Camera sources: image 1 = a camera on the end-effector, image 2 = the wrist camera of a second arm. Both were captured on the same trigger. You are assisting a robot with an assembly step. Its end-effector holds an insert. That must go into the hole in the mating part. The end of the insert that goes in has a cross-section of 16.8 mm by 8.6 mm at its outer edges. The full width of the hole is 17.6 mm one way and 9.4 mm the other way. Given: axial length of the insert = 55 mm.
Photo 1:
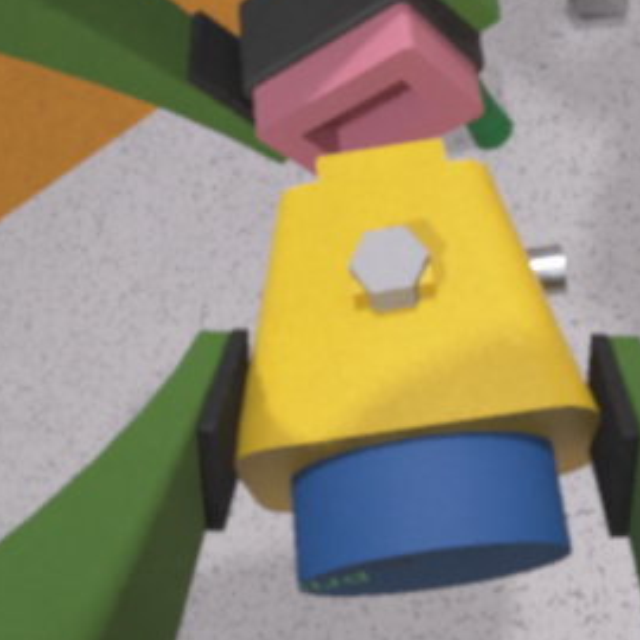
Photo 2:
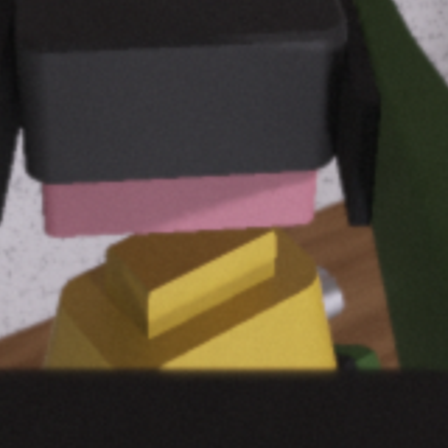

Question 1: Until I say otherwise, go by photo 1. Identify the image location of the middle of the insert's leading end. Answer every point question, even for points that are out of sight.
(382, 165)
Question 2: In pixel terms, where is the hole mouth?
(370, 123)
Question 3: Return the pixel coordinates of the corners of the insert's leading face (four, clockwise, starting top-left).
(319, 156), (438, 138), (443, 173), (329, 190)
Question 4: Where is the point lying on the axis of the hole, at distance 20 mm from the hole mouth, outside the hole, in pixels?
(385, 245)
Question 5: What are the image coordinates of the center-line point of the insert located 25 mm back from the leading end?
(403, 329)
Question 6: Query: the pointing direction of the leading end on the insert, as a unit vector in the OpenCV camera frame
[-0.12, -0.89, 0.45]
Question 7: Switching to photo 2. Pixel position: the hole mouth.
(172, 168)
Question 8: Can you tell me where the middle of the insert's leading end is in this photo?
(191, 238)
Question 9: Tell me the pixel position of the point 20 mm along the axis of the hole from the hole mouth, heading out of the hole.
(170, 303)
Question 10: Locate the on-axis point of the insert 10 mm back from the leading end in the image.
(189, 304)
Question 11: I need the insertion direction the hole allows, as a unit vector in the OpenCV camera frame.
[0.01, -0.84, -0.54]
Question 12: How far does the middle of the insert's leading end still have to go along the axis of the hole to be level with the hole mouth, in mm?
8.8 mm
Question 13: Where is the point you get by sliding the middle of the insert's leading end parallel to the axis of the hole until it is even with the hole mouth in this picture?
(192, 176)
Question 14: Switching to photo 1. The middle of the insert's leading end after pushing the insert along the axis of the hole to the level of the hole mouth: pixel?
(375, 113)
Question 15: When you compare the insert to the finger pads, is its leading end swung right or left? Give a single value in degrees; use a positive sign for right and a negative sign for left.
-8
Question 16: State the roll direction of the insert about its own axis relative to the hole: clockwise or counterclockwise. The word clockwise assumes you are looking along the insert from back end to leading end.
Clockwise
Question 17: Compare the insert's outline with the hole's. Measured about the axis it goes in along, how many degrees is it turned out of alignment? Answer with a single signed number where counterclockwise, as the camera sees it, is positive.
-29 degrees
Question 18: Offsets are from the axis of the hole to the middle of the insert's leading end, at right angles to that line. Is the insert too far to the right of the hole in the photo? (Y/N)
Y
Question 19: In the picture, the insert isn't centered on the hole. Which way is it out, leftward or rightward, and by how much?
Rightward, 1.0 mm
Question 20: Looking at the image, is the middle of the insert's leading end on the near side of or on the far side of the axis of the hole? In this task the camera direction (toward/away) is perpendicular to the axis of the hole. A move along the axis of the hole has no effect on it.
Near side
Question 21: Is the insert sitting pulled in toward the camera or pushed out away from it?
Pulled in toward the camera, 2.2 mm.
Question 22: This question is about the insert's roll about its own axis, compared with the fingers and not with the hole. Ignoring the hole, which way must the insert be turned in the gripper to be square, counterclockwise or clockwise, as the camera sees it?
It must be turned clockwise in the gripper.
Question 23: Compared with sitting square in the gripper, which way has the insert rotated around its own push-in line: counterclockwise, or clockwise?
It has rotated counterclockwise, by 6 degrees.
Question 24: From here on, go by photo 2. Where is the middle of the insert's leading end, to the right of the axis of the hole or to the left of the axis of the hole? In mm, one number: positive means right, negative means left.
2.1
